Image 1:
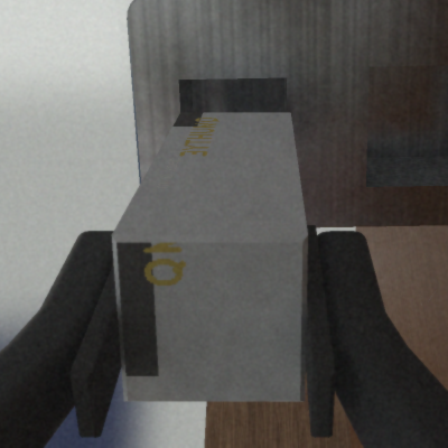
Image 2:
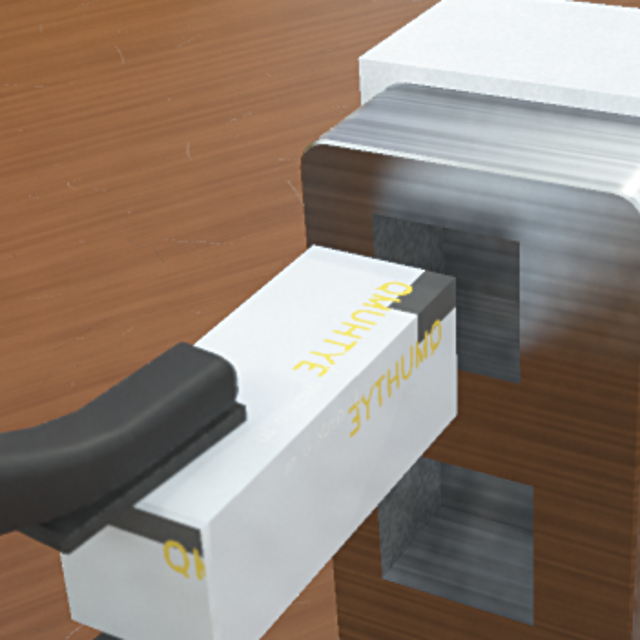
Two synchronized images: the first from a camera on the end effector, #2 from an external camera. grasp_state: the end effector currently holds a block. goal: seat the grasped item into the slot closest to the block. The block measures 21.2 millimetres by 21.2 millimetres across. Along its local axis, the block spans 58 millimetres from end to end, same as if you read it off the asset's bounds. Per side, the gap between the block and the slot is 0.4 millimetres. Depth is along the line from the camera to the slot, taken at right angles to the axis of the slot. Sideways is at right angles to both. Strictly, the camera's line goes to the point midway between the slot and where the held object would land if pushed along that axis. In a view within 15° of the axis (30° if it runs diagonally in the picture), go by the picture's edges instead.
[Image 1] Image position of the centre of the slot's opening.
(234, 130)
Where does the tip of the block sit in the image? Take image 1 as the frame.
(236, 163)
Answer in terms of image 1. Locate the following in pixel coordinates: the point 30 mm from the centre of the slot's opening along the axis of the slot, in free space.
(225, 177)
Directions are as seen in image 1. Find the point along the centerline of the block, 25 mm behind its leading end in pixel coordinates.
(229, 211)
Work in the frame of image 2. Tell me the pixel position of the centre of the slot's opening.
(446, 299)
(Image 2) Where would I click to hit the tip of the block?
(387, 328)
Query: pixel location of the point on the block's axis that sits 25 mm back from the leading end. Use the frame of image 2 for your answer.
(291, 421)
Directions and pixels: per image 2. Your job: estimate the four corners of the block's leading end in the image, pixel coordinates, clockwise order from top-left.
(319, 248), (453, 278), (454, 407), (327, 373)
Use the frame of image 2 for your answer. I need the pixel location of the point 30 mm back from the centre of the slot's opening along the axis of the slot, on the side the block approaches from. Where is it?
(338, 407)
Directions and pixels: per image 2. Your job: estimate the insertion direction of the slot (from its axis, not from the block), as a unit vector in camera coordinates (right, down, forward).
[0.50, -0.47, 0.73]
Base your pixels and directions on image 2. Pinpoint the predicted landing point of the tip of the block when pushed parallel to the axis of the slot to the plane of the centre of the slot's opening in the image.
(418, 297)
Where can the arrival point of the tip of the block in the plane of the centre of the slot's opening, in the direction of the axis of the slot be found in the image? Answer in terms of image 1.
(238, 150)
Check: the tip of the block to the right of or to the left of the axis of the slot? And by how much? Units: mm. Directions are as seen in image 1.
2 mm right
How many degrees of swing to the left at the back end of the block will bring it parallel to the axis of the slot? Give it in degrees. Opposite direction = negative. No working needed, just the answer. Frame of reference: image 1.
0
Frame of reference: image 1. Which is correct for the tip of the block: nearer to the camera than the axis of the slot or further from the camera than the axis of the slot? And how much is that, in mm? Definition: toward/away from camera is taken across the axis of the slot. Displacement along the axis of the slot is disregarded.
4 mm further
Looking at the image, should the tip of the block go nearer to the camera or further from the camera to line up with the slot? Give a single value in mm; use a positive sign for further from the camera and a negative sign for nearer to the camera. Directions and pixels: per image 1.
-4
